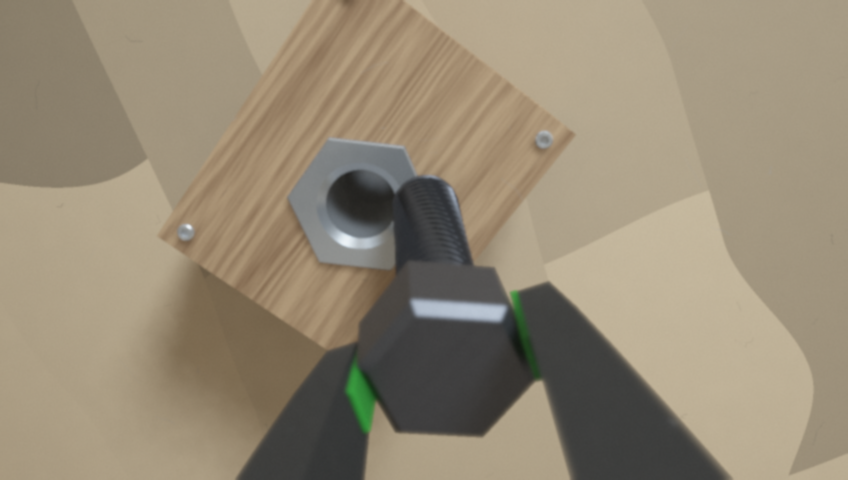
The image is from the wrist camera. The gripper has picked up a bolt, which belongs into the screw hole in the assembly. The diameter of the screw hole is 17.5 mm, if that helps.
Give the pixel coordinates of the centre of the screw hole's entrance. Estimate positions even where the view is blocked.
(360, 206)

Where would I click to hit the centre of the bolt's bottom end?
(425, 204)

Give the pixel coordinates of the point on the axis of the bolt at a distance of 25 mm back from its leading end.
(431, 249)

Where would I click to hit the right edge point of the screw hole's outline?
(396, 206)

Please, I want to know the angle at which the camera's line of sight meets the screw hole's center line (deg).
15

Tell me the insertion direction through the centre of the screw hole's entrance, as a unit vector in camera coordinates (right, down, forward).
[0.02, -0.28, 0.96]

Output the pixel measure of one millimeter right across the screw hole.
4.1

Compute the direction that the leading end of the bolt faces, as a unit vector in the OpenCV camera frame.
[-0.05, -0.43, 0.90]

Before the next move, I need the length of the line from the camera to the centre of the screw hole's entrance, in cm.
17.8 cm

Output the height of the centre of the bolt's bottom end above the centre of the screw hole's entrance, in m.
0.0014

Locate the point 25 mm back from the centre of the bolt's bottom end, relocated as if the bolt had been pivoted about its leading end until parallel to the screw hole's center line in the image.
(423, 232)

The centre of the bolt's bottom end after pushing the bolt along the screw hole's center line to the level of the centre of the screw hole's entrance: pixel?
(425, 202)

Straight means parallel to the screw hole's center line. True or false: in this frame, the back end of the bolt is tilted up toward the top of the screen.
False

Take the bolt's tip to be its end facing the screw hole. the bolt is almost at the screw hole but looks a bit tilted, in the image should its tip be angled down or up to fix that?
its tip should be angled down.

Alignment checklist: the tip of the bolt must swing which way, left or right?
right

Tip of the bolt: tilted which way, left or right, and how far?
4° to the left

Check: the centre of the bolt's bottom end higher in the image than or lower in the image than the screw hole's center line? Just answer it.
higher

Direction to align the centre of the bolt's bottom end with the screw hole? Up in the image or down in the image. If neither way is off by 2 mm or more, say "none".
none
